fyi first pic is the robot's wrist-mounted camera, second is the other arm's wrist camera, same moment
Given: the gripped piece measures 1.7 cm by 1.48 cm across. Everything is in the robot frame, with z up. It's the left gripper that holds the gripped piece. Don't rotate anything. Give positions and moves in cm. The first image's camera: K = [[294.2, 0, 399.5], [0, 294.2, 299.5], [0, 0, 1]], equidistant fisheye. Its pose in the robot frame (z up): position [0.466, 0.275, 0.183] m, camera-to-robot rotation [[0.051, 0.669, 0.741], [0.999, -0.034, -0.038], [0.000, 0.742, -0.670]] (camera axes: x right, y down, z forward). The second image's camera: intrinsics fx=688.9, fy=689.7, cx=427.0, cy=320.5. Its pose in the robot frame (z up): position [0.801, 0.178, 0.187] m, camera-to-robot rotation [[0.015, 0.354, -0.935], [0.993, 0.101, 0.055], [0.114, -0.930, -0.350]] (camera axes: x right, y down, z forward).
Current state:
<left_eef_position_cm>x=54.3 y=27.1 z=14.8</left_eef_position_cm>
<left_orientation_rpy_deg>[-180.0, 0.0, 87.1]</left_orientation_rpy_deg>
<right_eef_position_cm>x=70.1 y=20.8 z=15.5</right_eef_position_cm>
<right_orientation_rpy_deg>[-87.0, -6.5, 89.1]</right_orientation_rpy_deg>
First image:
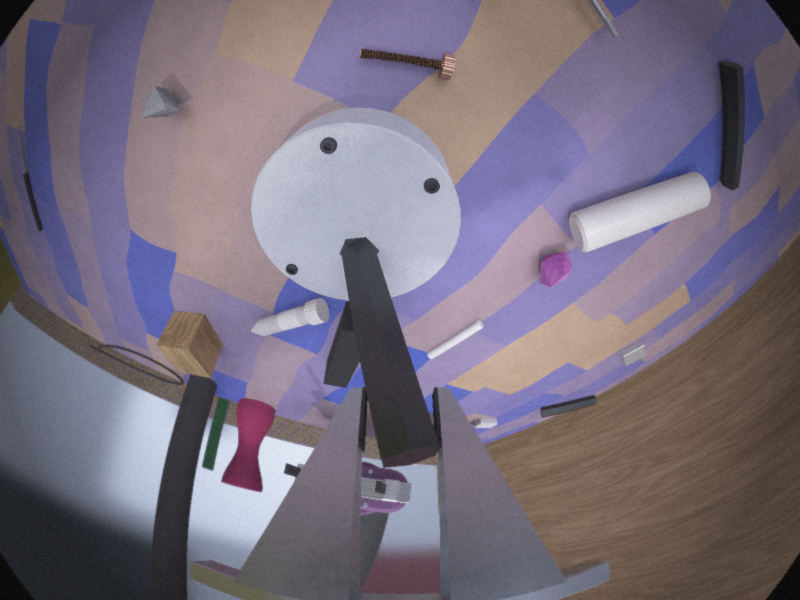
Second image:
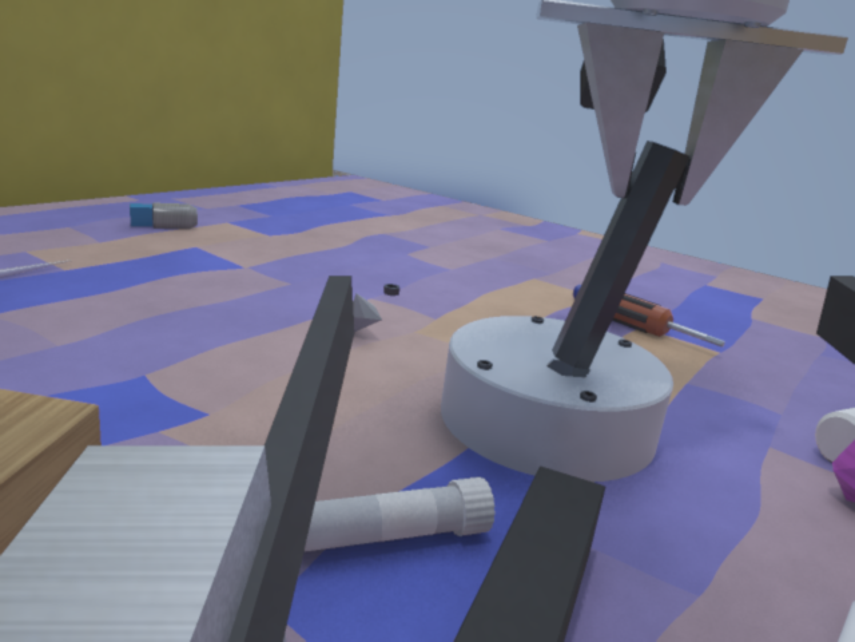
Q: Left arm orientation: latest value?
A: [-180.0, 0.0, 87.1]

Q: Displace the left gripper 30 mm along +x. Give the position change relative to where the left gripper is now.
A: x=3.0 y=0.0 z=0.0
